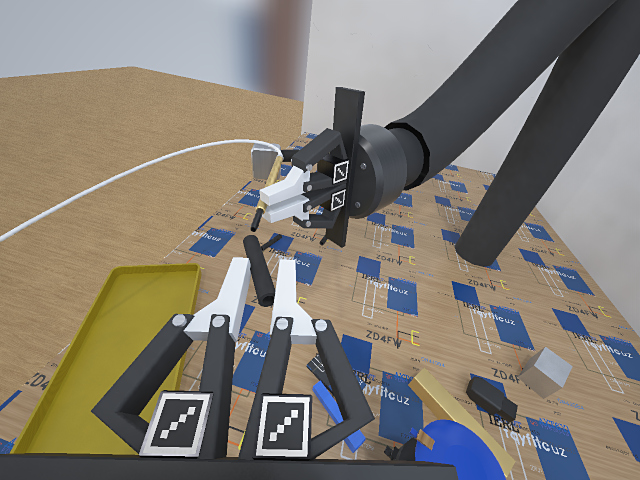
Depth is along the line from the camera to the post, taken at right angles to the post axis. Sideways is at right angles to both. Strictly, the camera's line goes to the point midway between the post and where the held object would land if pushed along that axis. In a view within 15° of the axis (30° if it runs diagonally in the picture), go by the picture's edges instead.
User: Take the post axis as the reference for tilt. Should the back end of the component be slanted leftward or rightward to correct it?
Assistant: It should be slanted leftward.
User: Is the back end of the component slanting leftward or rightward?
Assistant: It slants rightward.
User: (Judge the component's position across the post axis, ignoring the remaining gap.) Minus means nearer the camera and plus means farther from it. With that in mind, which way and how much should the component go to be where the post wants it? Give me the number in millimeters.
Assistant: +1.2 mm
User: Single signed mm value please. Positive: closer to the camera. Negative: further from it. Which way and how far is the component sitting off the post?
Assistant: 1.2
